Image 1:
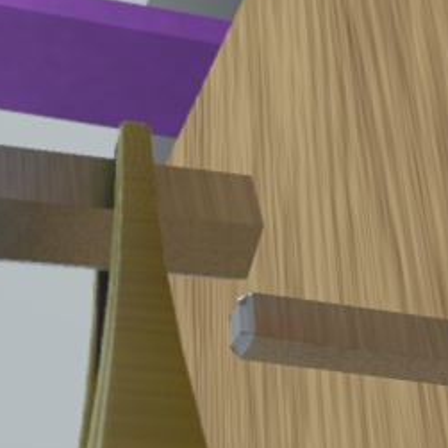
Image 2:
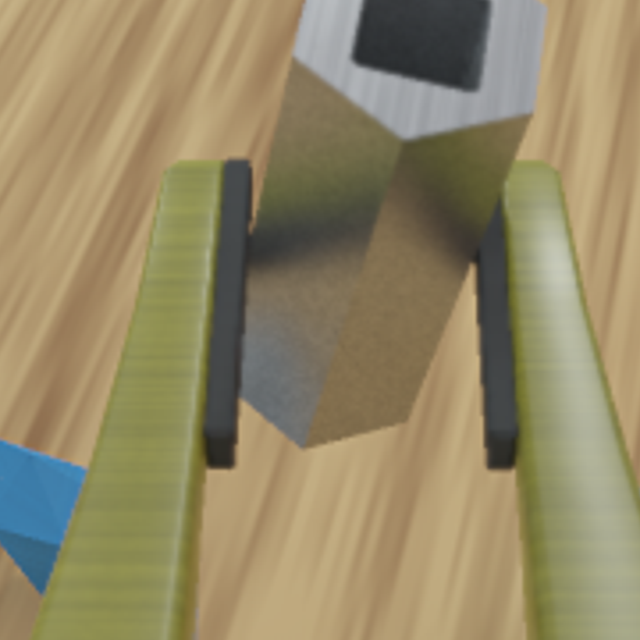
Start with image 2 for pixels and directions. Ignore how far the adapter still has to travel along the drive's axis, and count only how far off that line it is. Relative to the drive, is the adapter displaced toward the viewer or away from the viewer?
Away from the viewer

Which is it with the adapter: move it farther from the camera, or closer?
Move it closer to the camera, 8.5 mm.

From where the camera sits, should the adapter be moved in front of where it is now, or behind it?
in front

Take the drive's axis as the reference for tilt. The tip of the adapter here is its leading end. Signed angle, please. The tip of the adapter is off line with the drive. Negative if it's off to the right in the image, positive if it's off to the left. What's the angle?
5.5°

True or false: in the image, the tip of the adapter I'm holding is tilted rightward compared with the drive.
False

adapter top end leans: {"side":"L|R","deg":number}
{"side":"R","deg":5.5}

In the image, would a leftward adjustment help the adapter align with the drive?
Yes

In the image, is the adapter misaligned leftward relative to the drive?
No

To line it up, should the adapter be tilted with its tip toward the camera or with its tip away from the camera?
Tilt it 9.0° with its tip toward the camera.

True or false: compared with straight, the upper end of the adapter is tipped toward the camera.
True

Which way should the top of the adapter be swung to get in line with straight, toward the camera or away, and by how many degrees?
Away from the camera, 9.0°
